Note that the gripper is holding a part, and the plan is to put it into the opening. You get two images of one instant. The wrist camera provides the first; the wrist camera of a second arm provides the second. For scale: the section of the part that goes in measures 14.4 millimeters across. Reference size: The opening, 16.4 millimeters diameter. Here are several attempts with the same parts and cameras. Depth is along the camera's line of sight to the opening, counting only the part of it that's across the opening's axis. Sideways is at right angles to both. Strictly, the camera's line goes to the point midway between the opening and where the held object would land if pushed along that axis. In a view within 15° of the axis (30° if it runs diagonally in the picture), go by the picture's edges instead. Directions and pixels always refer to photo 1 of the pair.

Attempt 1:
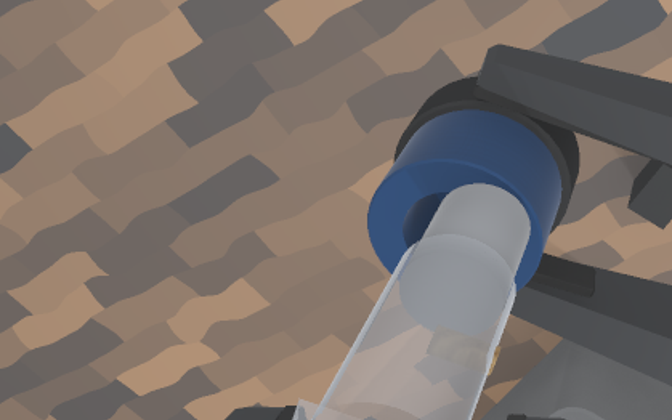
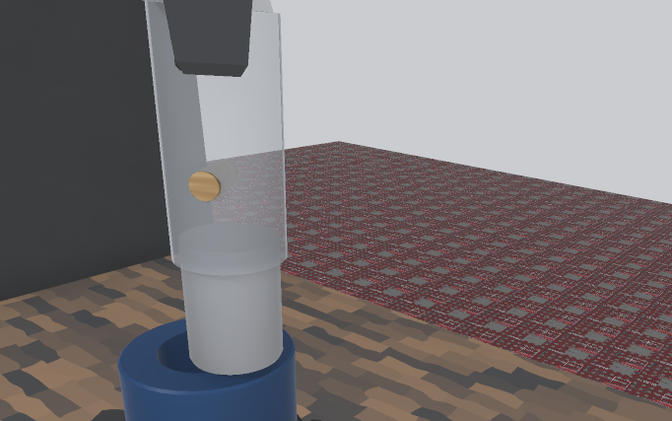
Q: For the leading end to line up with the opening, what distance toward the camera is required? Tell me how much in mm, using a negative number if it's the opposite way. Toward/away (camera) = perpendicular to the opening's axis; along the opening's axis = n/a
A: -6
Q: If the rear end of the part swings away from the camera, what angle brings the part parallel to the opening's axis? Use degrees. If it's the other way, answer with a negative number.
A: 0
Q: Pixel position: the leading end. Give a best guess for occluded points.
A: (485, 221)
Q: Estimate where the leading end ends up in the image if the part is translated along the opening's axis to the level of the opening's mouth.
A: (487, 217)
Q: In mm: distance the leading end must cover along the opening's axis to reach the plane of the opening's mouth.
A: 1 mm

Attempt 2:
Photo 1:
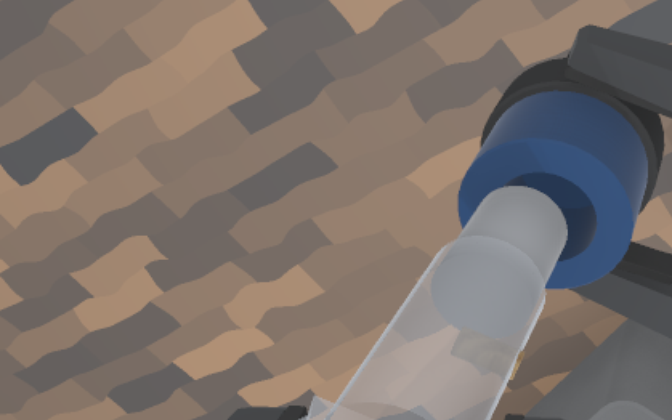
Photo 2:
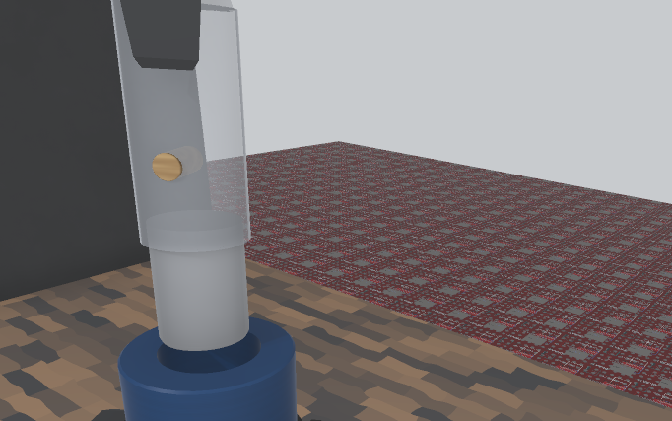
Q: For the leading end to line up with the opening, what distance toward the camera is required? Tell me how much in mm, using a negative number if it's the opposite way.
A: 2
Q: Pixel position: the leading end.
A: (523, 223)
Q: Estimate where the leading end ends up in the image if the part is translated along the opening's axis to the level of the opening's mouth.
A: (525, 219)
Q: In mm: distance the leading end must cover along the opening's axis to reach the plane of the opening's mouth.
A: 1 mm

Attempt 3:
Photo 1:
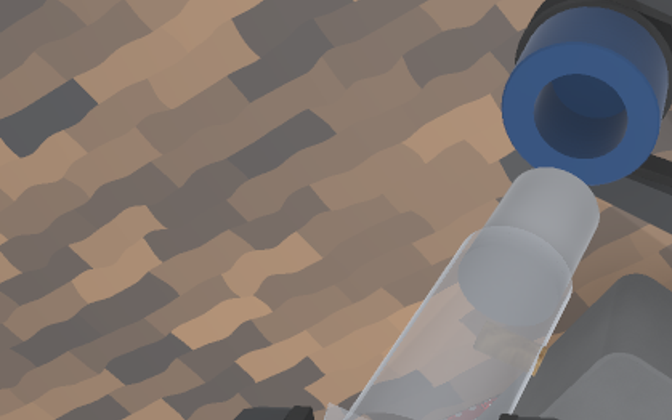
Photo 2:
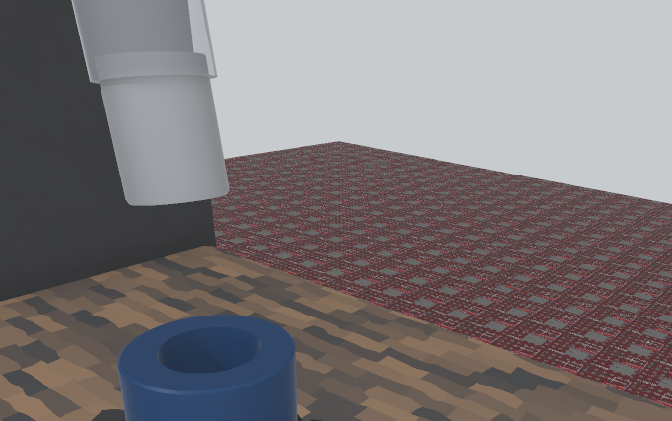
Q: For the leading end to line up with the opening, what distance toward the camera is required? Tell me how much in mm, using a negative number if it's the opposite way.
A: 2
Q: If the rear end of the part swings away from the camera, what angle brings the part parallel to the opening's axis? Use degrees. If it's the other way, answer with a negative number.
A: -8
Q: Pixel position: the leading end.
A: (555, 204)
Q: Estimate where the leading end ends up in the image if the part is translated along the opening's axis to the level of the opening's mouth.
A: (581, 130)
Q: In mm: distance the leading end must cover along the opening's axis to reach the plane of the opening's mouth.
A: 26 mm

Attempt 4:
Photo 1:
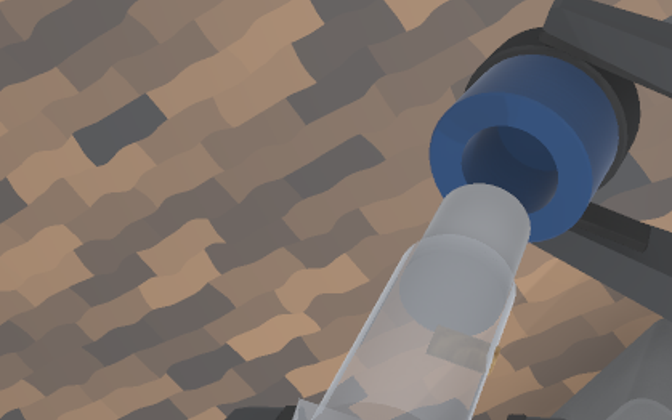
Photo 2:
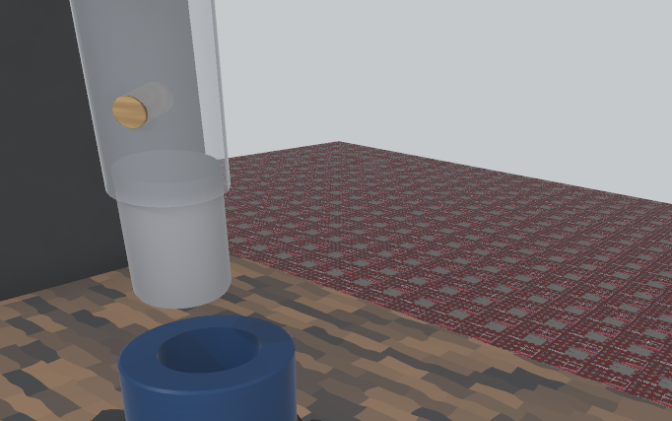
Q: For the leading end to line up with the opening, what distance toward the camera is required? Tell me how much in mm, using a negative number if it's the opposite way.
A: 3
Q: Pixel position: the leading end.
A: (485, 221)
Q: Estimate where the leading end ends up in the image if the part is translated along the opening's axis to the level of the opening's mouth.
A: (510, 188)
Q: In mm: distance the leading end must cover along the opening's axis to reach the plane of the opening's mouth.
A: 12 mm

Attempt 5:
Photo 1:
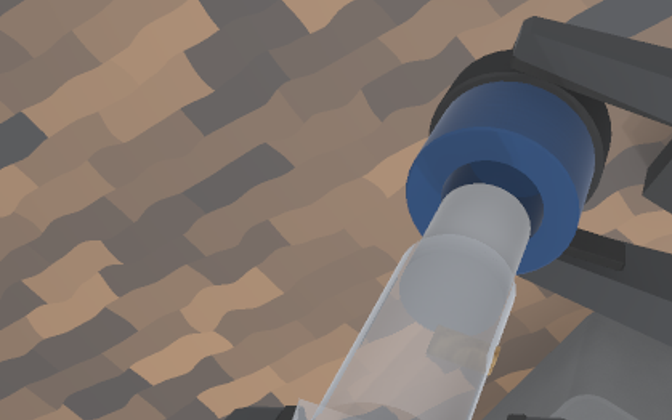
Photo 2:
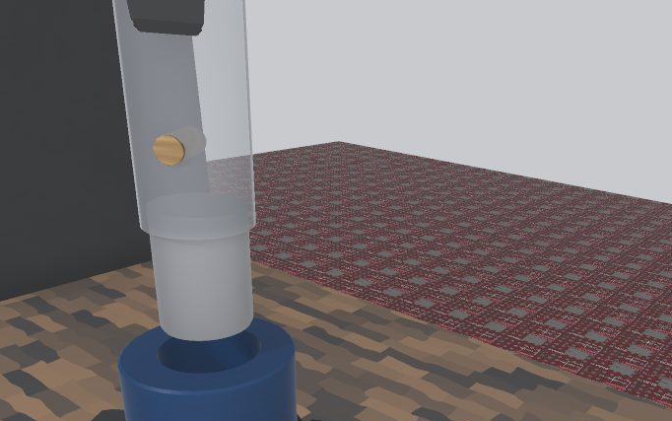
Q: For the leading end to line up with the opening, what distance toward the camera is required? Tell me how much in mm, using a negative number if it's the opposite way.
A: 0
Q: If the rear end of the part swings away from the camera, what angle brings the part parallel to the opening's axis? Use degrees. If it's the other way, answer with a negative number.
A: 0
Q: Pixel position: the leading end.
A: (485, 221)
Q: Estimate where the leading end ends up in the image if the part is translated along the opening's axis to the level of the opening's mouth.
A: (492, 205)
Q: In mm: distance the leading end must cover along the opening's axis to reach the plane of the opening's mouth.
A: 5 mm
